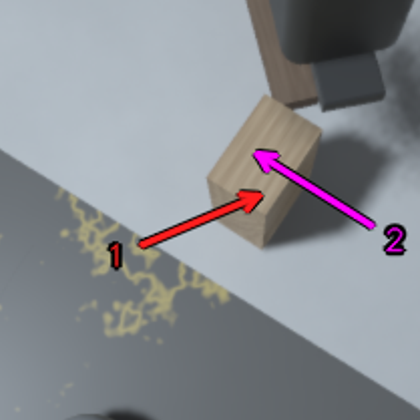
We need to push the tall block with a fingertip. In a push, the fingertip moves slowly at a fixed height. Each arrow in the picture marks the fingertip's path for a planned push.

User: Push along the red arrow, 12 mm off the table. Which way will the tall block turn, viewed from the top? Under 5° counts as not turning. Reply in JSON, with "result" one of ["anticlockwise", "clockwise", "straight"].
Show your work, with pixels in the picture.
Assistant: The push goes from (142, 244) to (258, 195).
In the picture, it goes mostly right.
The center of mass is at (263, 179). Projected to the push's height, it's at (262, 195).
The push's line passes through the center of mass.
Pushing right, through the center of mass, slides it with almost no turn.
Answer: {"result": "straight"}
